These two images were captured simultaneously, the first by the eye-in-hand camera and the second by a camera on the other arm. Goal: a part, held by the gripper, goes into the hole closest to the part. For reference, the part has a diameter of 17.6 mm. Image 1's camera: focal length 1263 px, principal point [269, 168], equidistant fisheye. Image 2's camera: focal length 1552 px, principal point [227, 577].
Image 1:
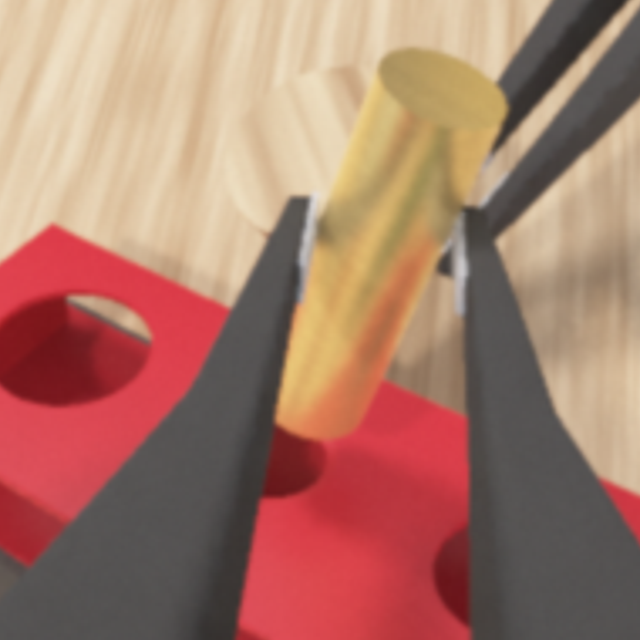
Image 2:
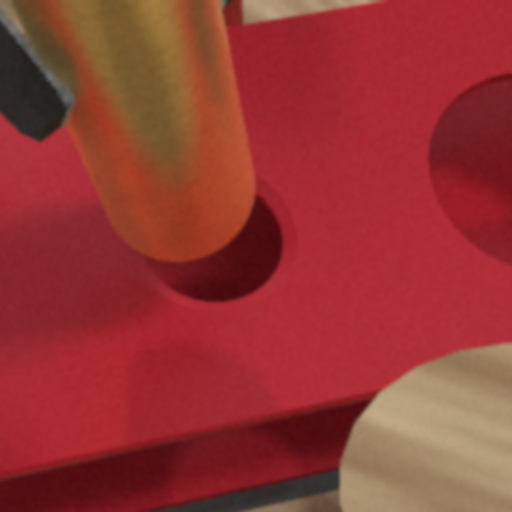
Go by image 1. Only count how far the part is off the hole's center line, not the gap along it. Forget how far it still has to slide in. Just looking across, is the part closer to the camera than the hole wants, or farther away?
closer
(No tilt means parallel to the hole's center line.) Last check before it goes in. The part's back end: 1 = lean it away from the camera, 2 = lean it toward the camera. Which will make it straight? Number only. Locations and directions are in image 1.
1
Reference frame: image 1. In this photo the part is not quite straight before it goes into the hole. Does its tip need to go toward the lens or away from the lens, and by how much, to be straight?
Toward the lens, 2°
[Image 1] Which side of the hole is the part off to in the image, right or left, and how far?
Right, 6.2 mm
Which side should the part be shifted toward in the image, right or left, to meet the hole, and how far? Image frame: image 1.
Left, 6.2 mm
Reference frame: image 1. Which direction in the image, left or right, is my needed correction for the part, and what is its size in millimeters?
Left, 6.2 mm
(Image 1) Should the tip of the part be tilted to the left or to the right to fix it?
The tip should be tilted to the right.
